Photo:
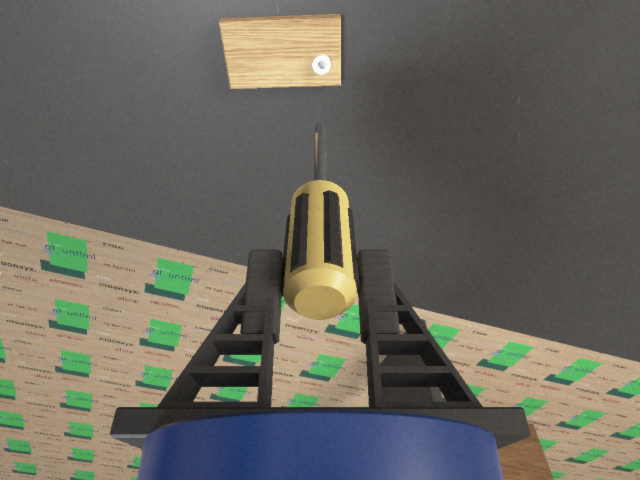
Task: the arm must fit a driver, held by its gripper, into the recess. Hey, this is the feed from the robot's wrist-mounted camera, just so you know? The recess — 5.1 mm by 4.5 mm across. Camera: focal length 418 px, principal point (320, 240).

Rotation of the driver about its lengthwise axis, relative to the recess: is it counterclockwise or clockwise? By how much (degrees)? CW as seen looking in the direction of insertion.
Hard to tell from this view: probably between 26° clockwise and 4° counterclockwise. A closer look or another angle would help.

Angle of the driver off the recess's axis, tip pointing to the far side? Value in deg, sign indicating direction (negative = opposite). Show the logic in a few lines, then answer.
If it were straight, the driver would be seen about 26° from end-on
It's seen about 25° from end-on
Its tail end leans 26 - 25 = 1° to the near side, so its tip points to the far side
So: 1

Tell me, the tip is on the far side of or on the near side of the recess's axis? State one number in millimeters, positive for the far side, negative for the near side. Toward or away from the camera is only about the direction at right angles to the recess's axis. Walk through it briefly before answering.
Tip at (320, 126), recess at (321, 65)
Gap along the axis ≈ 72.9 mm
Pushed straight in, it lands at (321, 69)
Its miss has a component of 4.5 px to the far side
Scale that way ≈ 1.76 px/mm
Offset = 4.5 / 1.76 = 2.6 mm
So: 2.6
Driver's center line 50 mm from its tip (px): (320, 186)
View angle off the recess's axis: 19°
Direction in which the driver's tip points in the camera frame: [0.00, -0.64, 0.77]
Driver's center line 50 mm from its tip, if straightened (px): (318, 189)
